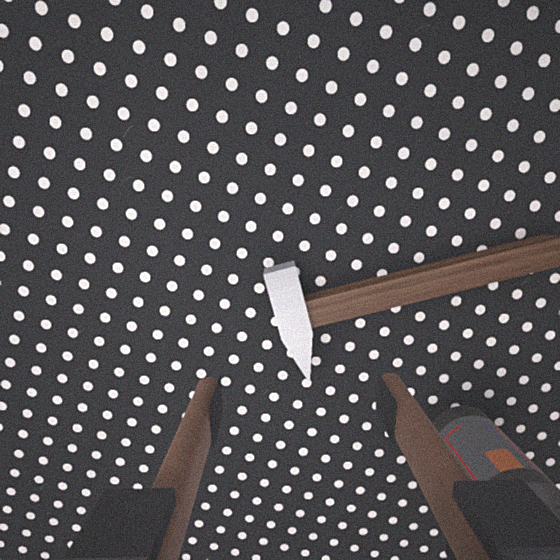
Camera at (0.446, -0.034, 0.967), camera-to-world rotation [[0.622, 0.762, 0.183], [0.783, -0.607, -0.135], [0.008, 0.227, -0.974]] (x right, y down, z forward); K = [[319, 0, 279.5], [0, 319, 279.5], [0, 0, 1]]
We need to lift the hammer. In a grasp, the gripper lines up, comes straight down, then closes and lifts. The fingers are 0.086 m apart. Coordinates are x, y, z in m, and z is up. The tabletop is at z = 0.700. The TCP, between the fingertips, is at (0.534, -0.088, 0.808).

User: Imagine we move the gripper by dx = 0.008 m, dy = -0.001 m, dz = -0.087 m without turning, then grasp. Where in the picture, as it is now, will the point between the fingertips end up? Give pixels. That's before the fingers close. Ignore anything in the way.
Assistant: (296, 340)

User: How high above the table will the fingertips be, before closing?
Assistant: 0.021 m

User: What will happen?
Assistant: It's held firmly, and lifts cleanly.

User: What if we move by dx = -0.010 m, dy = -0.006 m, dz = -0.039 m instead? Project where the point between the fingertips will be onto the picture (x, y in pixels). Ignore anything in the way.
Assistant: (279, 354)

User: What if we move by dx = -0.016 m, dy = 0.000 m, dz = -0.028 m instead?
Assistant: (280, 350)

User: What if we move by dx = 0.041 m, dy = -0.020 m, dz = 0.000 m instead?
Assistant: (314, 461)

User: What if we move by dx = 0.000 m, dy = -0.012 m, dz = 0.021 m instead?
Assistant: (283, 431)
